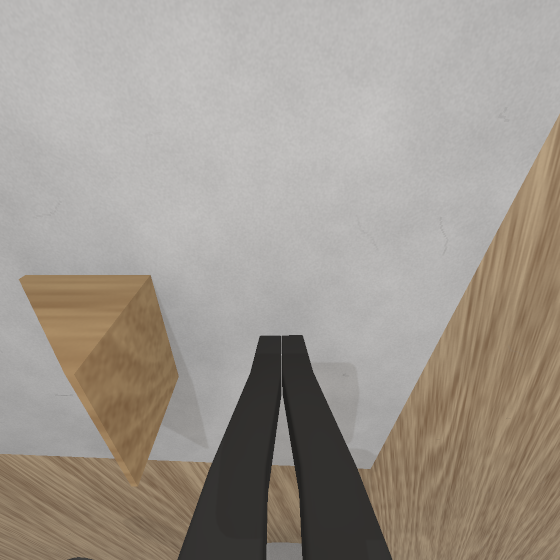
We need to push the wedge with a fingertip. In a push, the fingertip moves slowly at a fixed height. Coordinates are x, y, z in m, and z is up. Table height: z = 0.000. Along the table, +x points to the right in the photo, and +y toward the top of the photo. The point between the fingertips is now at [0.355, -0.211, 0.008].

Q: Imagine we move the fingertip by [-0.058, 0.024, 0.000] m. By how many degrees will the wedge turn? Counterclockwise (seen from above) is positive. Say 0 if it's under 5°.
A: 38

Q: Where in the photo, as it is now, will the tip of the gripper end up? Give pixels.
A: [104, 293]

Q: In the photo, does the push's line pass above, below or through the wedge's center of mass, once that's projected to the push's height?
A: Above it

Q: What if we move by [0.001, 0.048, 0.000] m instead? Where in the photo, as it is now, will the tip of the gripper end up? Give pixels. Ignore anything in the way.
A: [286, 221]

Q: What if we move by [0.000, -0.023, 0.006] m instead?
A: [281, 399]

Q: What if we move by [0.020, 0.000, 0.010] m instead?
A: [339, 366]
